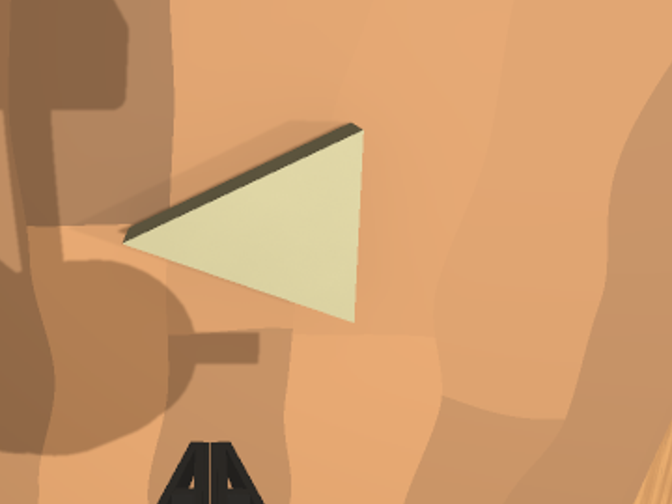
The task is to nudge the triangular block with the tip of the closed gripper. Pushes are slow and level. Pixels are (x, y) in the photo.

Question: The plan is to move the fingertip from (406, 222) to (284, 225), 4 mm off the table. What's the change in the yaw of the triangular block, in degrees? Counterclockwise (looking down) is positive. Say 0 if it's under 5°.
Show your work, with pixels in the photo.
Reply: In the photo, it goes mostly left.
The center of mass is at (276, 228). Projected to the push's height, it's at (274, 224).
The push's line passes through the center of mass.
Pushing left, through the center of mass, slides it with almost no turn.
Answer: 0
